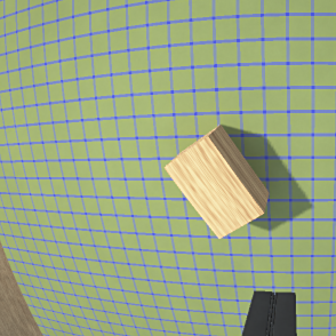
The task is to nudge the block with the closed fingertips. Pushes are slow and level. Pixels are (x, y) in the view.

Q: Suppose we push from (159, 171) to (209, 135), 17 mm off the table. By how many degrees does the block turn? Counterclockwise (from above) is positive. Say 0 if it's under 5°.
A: -46

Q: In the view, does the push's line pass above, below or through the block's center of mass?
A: Above it

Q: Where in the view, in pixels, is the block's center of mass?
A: (219, 181)

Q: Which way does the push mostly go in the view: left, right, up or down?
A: right
